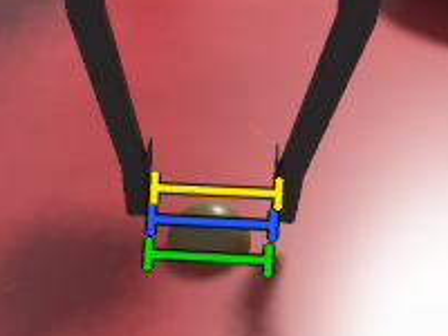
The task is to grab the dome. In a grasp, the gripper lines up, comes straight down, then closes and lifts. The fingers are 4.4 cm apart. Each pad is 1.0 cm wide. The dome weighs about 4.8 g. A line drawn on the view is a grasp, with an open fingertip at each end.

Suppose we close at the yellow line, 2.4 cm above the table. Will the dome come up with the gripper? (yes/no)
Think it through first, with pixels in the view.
Open fingertips: [154, 187] and [278, 193]
Way in: clear.
Between the pads: nothing. They close 0.9 cm short of it.
Answer: no
